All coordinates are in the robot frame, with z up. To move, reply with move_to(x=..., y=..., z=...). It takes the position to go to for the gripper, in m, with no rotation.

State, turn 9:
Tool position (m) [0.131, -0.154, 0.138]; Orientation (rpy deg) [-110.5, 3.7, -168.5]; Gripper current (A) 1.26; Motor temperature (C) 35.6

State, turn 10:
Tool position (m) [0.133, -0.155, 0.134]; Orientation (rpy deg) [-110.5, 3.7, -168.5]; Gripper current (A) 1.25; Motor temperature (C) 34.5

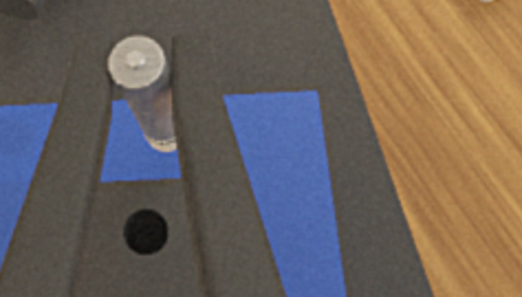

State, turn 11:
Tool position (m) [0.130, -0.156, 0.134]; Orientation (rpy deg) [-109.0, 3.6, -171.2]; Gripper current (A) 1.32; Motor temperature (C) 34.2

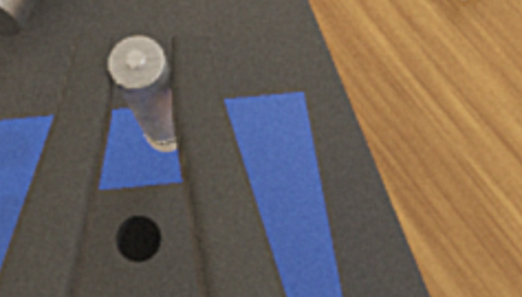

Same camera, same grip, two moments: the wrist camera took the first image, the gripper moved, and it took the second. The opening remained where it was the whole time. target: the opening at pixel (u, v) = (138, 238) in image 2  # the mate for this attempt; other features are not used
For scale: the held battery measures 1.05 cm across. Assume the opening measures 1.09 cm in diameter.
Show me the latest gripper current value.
1.32 A

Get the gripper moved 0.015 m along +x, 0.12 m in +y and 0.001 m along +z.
move_to(x=0.145, y=-0.036, z=0.135)
